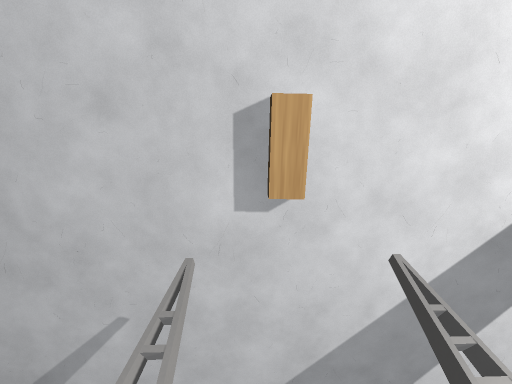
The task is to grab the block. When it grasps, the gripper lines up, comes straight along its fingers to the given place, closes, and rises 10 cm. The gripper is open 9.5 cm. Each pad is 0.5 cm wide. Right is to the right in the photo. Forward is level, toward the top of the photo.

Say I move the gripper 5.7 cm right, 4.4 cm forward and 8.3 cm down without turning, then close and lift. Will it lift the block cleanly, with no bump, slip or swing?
No.

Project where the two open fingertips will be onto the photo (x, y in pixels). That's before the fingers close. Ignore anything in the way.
[288, 151] and [407, 150]

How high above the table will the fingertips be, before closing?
1.0 cm
